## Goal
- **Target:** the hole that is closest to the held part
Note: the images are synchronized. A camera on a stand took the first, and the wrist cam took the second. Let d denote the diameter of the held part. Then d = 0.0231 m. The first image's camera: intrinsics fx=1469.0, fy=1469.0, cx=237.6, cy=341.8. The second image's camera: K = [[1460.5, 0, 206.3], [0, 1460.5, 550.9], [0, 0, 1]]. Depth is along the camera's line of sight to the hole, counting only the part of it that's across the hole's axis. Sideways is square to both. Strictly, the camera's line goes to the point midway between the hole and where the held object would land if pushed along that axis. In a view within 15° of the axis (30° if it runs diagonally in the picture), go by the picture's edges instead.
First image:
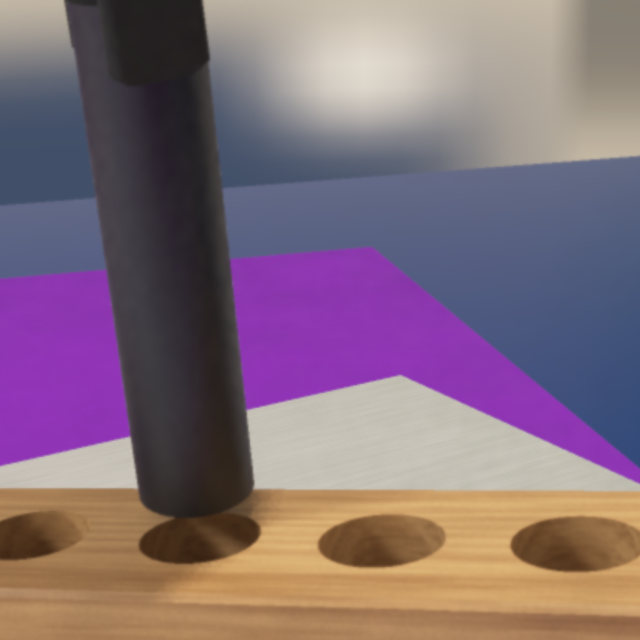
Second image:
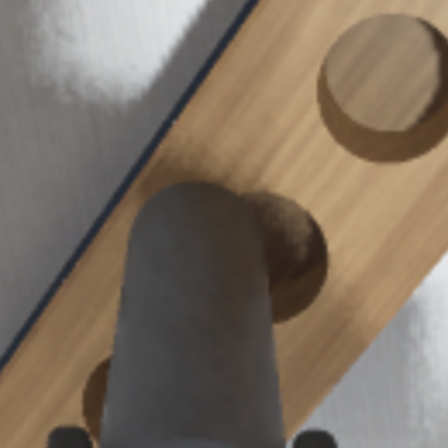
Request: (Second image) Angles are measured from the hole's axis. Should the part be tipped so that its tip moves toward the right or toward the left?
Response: Its tip should move toward the right.

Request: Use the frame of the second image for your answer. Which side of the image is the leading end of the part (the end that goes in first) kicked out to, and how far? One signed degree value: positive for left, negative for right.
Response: 8°

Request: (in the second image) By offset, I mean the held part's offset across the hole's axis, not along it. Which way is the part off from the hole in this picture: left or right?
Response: left

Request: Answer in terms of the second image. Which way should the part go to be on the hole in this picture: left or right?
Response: right

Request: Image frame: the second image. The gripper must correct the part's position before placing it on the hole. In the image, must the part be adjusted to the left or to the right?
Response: To the right
